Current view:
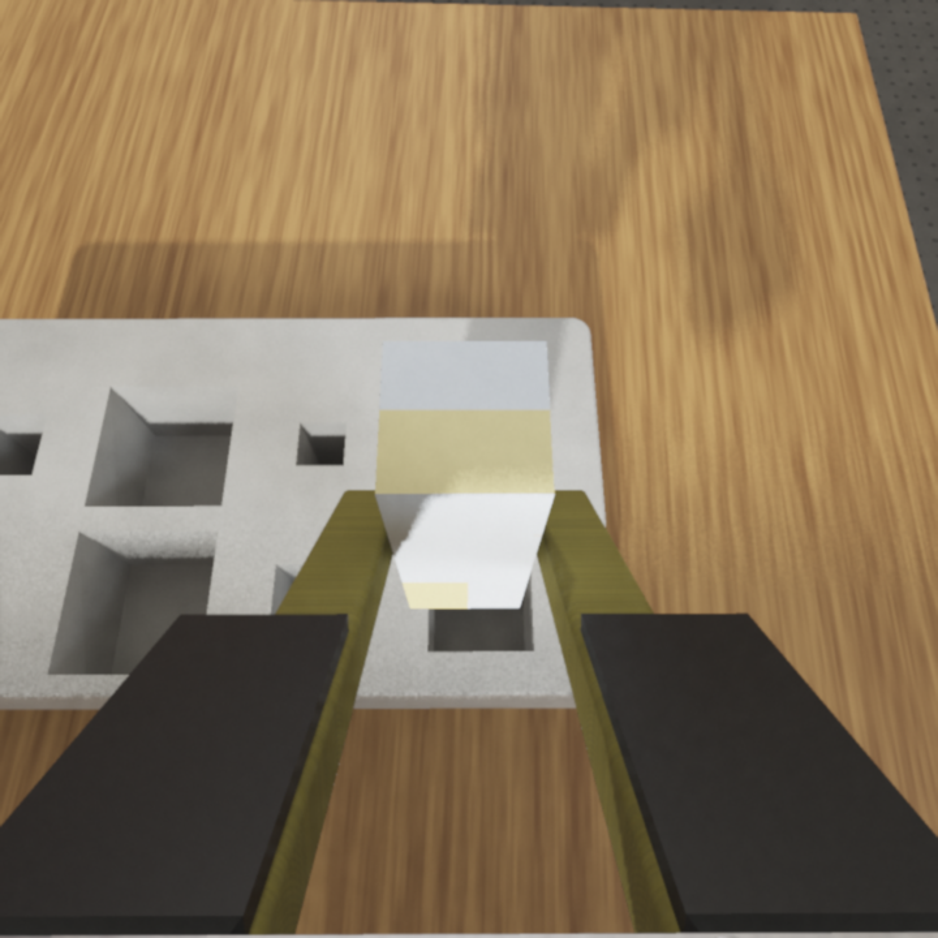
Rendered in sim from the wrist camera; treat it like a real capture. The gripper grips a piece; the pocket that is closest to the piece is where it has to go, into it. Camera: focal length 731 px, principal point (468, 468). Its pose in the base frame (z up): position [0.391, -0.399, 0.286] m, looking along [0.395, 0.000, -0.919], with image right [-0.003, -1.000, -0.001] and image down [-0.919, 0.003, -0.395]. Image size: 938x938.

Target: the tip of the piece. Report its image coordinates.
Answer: (464, 555)

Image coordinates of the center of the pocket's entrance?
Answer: (480, 598)

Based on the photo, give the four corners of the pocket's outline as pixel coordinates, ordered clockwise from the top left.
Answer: (429, 549), (530, 548), (534, 651), (427, 651)

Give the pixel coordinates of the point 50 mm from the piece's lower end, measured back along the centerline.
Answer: (464, 483)

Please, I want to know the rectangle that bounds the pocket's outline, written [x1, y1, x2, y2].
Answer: [427, 548, 534, 651]

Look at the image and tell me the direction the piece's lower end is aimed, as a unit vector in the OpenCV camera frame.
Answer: [-0.01, 0.39, 0.92]

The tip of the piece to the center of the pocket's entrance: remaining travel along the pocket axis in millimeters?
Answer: Can't tell exactly from nearly end-on: about 26 to 50 mm. A look from the side would help.

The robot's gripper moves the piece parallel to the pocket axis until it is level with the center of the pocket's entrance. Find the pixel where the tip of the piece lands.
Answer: (465, 593)

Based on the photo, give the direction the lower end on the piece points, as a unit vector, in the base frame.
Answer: [0.00, 0.01, -1.00]

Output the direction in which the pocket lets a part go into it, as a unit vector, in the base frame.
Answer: [0.00, 0.00, -1.00]

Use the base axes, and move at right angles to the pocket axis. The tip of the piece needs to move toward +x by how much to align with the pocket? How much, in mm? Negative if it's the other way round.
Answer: -2

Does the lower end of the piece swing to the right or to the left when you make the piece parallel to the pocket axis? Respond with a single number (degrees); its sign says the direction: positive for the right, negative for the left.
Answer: 0.4

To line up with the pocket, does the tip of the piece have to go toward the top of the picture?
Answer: no

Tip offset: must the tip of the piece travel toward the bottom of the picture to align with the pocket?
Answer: yes

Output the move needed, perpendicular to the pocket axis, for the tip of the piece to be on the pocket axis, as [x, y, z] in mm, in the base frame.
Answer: [-1.7, -4.6, 0.0]
